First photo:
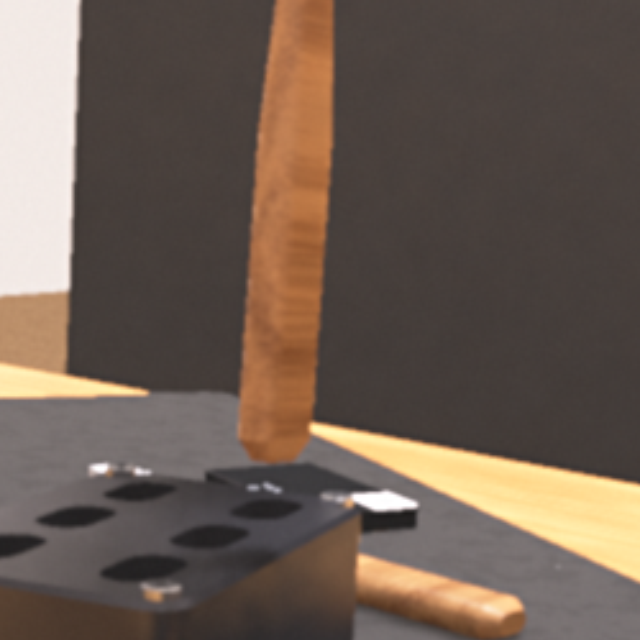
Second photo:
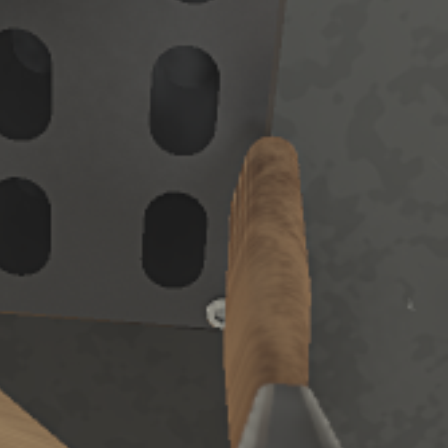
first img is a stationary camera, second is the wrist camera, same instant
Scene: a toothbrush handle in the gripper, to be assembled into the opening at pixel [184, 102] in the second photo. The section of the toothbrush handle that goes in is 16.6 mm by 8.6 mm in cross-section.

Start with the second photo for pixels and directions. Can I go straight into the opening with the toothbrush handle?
No. Swing the toothbrush handle's tail end 6° away from the viewer, pivoting on its leading end. Twist it 12° anticlockwise, as seen from its tail end. Move the toothbrush handle 14.0 mm to the left and 6.0 mm toward the viewer. Then push it straight in.
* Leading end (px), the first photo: (272, 460)
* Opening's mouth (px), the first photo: (210, 536)
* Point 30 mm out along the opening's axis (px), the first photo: (217, 379)
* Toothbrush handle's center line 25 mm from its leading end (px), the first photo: (282, 324)
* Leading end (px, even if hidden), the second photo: (263, 177)
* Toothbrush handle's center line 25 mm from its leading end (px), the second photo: (264, 229)
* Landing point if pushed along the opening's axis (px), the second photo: (262, 138)
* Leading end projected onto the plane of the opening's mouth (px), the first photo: (268, 553)
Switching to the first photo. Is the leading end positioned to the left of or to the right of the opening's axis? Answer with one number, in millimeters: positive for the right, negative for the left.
11.0
